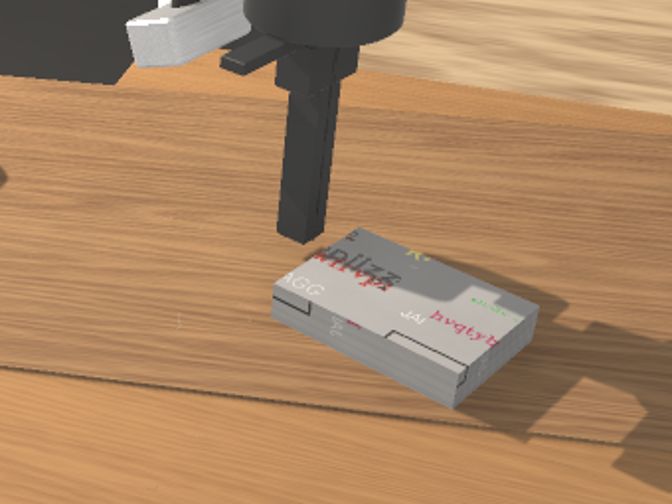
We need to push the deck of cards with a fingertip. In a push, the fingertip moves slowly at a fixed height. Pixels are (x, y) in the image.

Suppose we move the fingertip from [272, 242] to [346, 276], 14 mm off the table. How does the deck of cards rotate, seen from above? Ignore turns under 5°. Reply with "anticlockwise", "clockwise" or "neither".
neither
